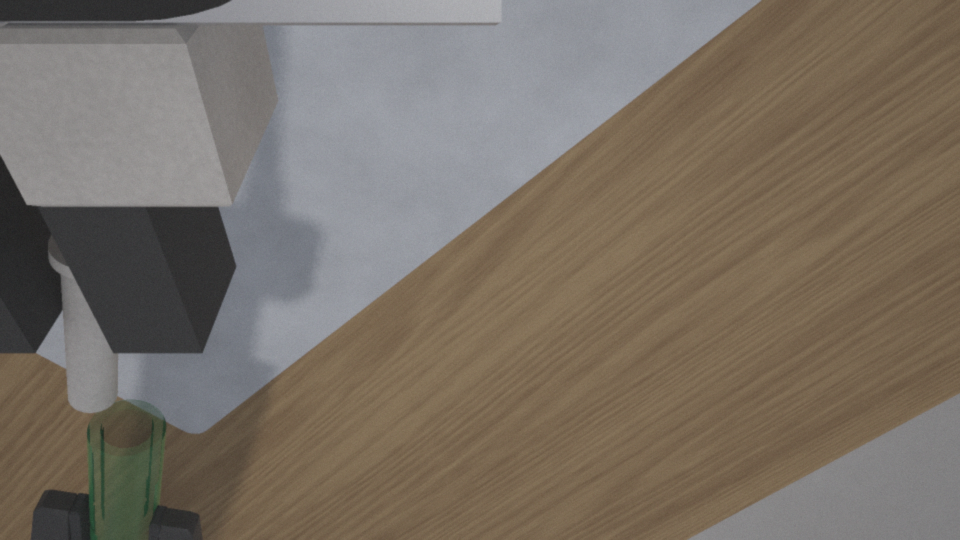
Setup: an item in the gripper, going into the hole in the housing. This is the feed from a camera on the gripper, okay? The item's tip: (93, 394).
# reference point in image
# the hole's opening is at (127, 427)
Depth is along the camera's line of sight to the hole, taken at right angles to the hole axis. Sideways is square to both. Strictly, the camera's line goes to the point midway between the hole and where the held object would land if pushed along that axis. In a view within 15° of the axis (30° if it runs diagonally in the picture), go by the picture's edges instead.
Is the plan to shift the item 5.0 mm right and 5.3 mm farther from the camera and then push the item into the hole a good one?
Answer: Not yet. That move goes the wrong way. Shift the item 5.0 mm right and 5.3 mm closer to the camera. Then push it straight in.
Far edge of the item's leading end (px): (93, 377)
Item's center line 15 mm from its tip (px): (91, 334)
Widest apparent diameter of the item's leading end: 50 px
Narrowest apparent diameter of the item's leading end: 35 px
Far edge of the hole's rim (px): (127, 407)
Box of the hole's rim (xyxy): [100, 407, 153, 448]
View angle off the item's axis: 36.9°
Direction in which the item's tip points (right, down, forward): [-0.33, 0.72, 0.62]
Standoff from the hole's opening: 2.5 mm
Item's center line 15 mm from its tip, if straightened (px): (91, 334)
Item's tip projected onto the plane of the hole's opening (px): (93, 403)
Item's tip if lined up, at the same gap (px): (127, 418)
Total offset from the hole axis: 7.3 mm
